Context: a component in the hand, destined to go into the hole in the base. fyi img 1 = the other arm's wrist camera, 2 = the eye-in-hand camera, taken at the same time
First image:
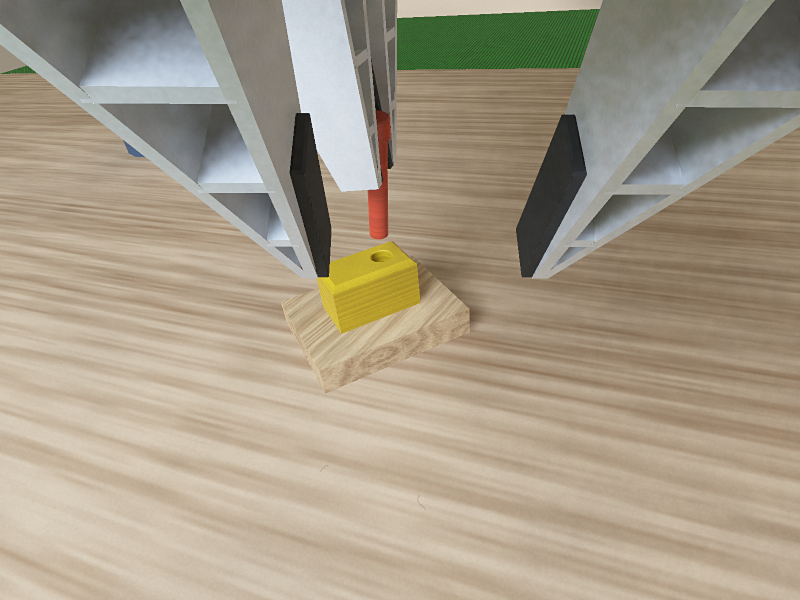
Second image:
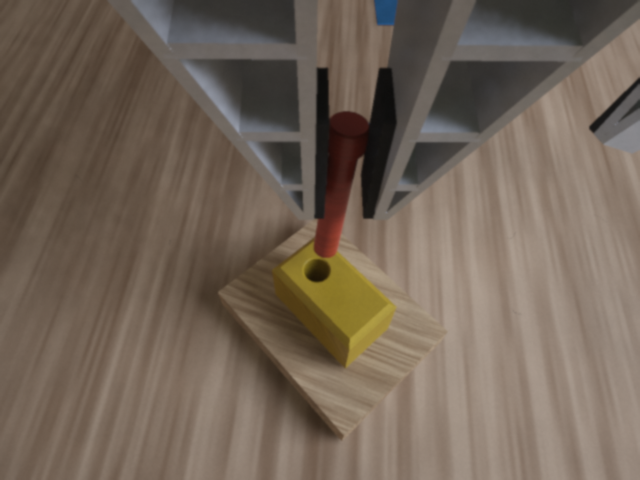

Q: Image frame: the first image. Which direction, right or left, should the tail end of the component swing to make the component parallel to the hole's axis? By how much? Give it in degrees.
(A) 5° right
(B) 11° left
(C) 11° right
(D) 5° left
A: D

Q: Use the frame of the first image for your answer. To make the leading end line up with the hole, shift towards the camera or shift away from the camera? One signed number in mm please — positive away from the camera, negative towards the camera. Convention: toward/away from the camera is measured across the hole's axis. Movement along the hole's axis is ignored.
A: 3

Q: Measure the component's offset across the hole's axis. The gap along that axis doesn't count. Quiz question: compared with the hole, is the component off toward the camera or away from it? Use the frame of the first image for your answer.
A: Toward it

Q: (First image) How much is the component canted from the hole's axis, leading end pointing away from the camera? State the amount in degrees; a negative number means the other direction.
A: 8

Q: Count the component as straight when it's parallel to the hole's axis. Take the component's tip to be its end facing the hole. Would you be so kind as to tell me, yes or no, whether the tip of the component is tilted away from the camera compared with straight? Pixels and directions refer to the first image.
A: Yes
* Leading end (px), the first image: (378, 233)
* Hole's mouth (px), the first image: (381, 255)
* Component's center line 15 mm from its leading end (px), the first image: (377, 198)
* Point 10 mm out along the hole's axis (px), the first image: (378, 232)
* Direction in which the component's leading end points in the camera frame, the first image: [-0.01, 0.72, 0.70]
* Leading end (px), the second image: (325, 248)
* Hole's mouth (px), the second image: (316, 269)
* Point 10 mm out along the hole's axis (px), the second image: (317, 253)
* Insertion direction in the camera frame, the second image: [-0.02, 0.51, 0.86]
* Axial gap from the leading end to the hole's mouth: 11 mm
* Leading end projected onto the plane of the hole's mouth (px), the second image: (324, 266)
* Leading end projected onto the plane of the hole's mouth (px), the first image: (382, 259)

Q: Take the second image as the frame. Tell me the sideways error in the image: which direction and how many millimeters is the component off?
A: Right, 2 mm

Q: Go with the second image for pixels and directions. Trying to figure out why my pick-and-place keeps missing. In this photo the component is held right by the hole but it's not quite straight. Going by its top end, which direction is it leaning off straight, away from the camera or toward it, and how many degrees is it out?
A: Away from the camera, 8°
